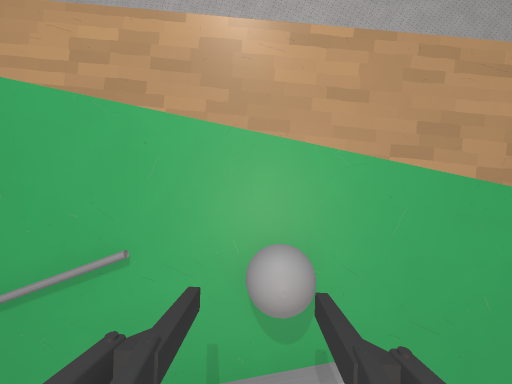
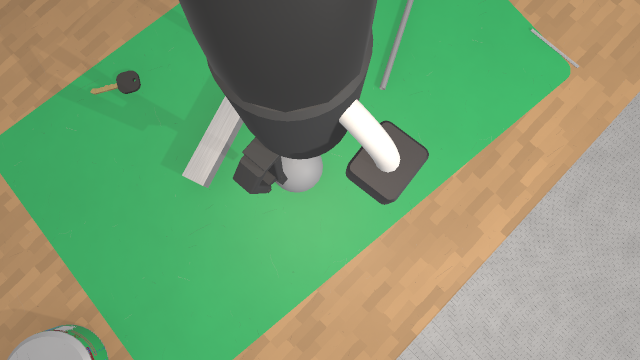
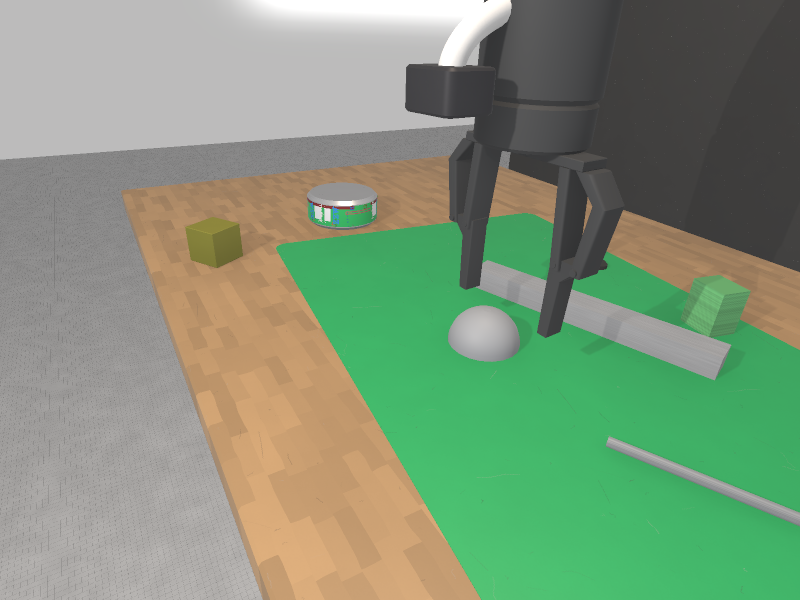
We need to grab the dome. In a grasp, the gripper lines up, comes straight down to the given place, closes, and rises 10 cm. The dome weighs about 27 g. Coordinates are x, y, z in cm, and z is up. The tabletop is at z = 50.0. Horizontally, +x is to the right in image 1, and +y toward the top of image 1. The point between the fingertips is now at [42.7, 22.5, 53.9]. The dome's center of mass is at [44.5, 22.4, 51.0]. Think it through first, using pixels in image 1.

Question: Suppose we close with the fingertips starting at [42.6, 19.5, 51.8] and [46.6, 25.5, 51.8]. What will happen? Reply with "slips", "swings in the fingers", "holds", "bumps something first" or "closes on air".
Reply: Open fingertips: [257, 329] and [311, 246]
Their height above the table: 1.8 cm
Way in: clear.
The fingers overlap it by 1.0 cm from their tips.
They meet a corner or a slope.
That's too steep for friction to hold.
Answer: slips
